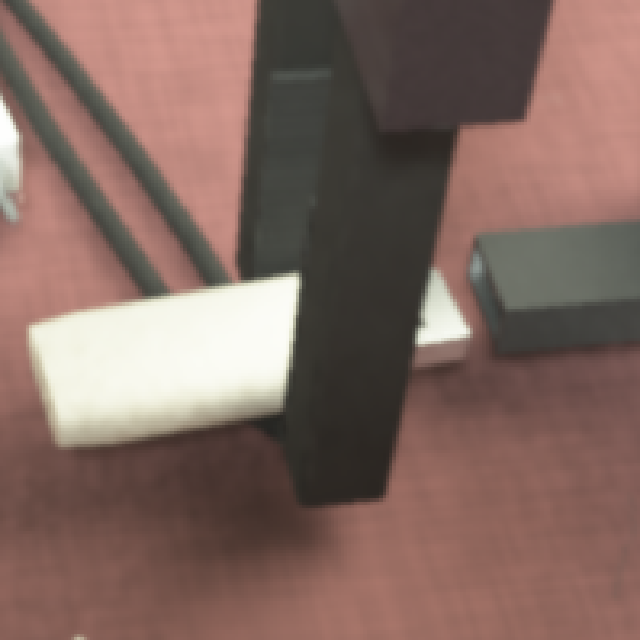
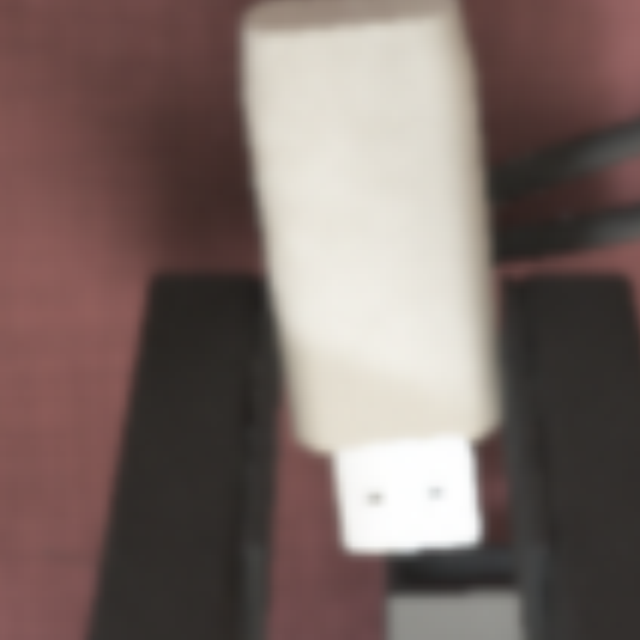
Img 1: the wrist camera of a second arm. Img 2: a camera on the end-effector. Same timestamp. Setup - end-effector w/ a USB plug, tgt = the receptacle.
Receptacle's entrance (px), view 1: (485, 292)
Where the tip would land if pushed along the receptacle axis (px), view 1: (499, 308)

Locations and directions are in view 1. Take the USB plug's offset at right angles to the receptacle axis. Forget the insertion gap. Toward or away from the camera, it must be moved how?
Away from the camera
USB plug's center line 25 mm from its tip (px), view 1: (260, 347)
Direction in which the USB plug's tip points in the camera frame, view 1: [0.96, -0.19, 0.20]
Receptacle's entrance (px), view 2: (464, 569)
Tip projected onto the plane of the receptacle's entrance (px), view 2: (410, 585)
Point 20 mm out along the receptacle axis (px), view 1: (333, 305)
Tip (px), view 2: (411, 531)
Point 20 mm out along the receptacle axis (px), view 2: (470, 391)
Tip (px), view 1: (451, 312)
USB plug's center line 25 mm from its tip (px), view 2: (383, 297)
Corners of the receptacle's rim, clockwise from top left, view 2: (397, 554), (527, 550), (534, 584), (400, 589)

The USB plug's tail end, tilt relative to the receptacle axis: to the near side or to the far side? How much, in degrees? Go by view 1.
4° to the near side
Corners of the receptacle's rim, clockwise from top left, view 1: (475, 246), (501, 310), (495, 340), (469, 275)
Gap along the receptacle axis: 0.0062 m

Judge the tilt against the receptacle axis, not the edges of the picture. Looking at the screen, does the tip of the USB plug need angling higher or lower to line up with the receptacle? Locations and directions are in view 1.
Lower
